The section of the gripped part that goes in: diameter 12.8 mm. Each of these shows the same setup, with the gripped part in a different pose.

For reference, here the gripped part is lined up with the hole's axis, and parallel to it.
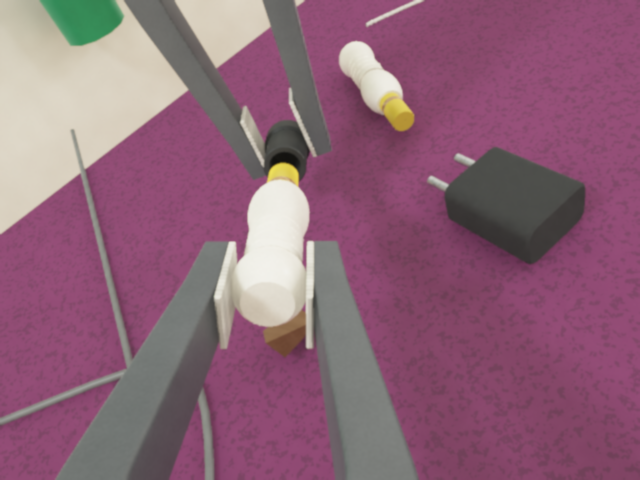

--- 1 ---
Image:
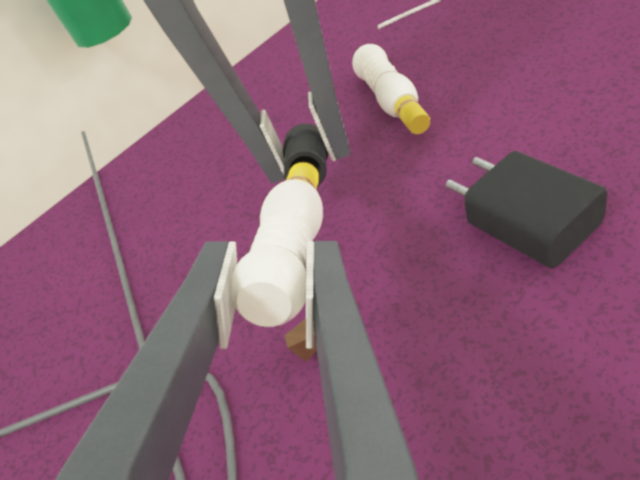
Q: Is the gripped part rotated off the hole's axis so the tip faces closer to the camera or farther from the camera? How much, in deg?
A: 1° closer
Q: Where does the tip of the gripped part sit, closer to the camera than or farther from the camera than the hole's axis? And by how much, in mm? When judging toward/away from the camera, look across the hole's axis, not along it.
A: 1.9 mm closer
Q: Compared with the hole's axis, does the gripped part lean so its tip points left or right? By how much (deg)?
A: 6° right
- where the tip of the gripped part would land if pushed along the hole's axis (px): (304, 167)

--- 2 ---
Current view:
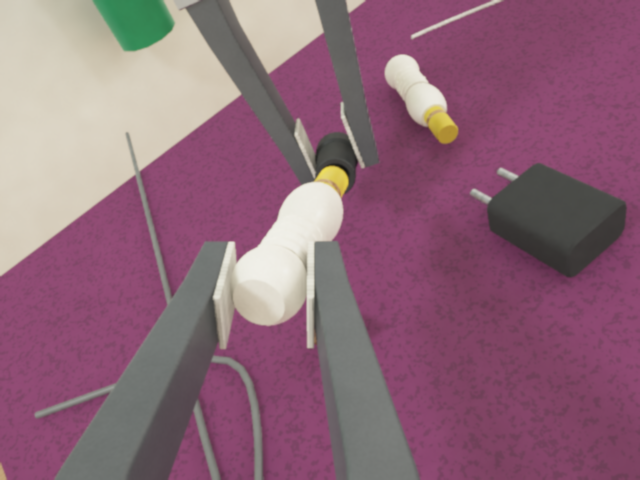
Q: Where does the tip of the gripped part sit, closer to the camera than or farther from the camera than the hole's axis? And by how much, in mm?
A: 9.2 mm closer
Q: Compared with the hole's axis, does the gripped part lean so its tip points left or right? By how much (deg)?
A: 12° right
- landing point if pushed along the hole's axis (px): (335, 159)
